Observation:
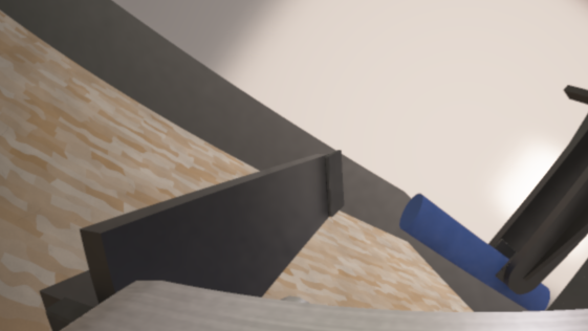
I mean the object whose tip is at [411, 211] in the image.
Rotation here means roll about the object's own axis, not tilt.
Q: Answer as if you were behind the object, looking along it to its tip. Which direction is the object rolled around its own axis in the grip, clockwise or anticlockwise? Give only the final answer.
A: clockwise
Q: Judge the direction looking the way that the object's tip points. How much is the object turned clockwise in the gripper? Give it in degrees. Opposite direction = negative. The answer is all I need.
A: 30
